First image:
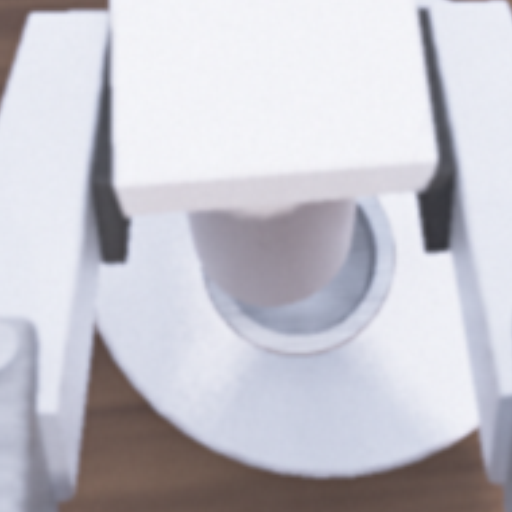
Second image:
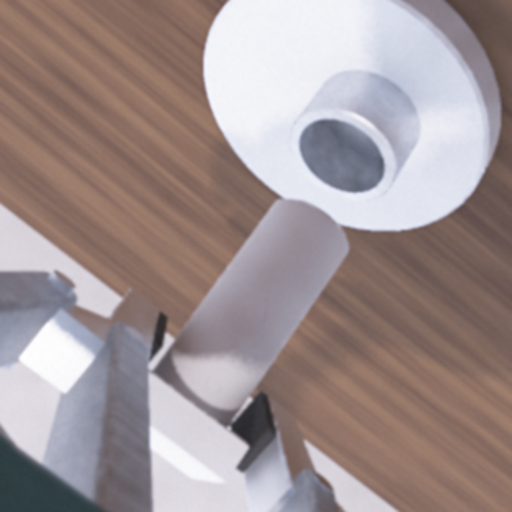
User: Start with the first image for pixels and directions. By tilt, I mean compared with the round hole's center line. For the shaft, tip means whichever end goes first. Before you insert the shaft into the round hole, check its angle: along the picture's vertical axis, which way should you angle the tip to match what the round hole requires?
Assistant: Up
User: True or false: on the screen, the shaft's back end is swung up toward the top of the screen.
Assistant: True
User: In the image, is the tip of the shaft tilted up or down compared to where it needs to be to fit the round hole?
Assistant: down
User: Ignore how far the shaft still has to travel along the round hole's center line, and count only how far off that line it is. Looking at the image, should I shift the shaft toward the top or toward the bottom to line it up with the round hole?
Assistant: Shift it toward the bottom of the image.
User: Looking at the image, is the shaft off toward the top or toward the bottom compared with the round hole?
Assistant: It's off toward the top of the image.
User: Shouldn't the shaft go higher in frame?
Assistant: No
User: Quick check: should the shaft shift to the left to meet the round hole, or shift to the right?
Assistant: It should shift to the right.
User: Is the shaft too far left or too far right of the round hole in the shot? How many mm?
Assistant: Left, 3.9 mm
